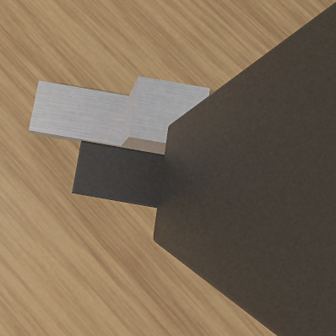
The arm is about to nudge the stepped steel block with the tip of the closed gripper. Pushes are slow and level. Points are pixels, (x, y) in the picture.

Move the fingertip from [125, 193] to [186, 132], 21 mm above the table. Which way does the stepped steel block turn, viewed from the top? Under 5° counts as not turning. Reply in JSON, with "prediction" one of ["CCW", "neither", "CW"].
{"prediction": "CCW"}
